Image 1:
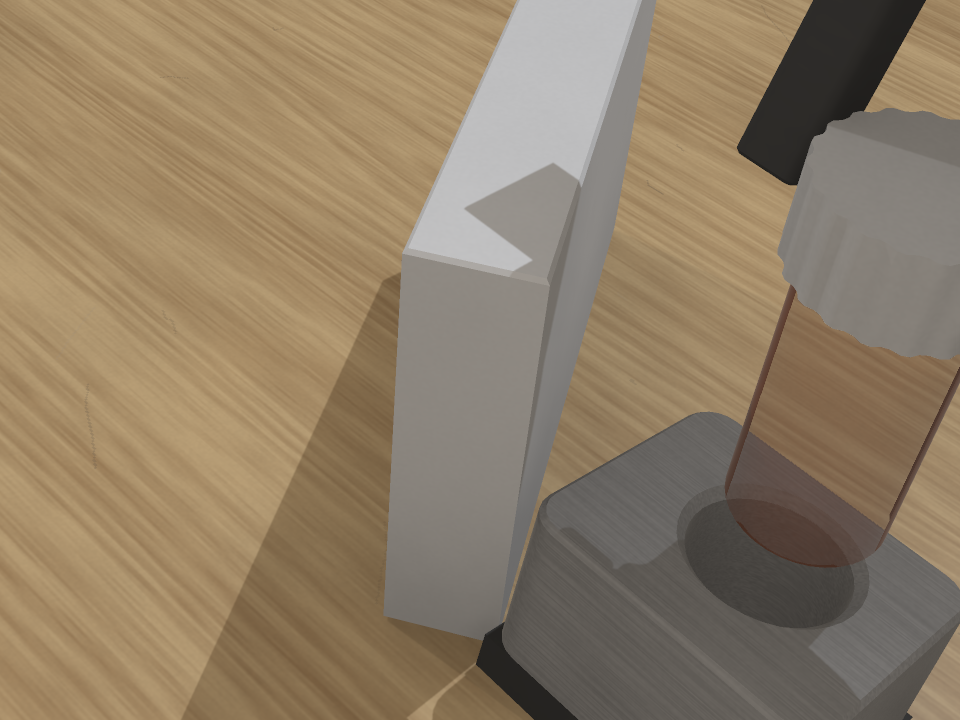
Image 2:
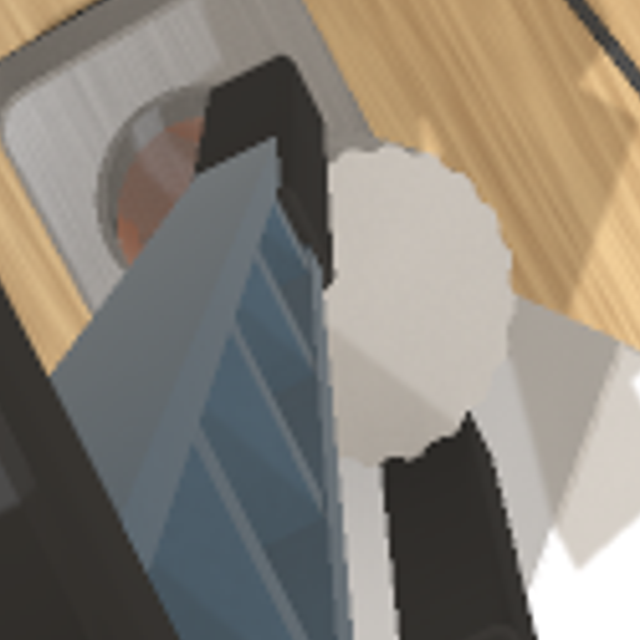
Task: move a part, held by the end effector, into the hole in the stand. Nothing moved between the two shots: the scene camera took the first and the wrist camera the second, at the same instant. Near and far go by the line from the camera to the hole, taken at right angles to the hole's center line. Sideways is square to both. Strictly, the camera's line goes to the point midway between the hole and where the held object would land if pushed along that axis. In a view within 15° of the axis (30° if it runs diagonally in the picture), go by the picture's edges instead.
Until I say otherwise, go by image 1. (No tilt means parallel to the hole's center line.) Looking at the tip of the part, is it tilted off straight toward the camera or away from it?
Away
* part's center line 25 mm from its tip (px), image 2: (266, 242)
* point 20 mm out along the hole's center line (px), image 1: (817, 454)
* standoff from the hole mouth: 10.0 mm
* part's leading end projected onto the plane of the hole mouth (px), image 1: (783, 552)
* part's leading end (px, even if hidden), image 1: (805, 504)
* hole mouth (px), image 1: (772, 552)
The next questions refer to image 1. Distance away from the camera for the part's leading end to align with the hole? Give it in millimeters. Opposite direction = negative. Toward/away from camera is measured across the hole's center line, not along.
-1.0
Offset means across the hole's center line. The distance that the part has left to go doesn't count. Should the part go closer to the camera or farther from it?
Closer
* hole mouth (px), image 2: (201, 191)
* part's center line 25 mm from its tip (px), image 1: (853, 384)
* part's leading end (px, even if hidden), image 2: (202, 209)
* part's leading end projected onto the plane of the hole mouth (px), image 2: (189, 190)
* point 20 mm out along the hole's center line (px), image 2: (230, 229)
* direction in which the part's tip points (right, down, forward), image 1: [-0.10, 0.71, 0.70]
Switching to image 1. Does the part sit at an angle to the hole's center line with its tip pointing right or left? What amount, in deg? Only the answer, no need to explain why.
right, 1.9°
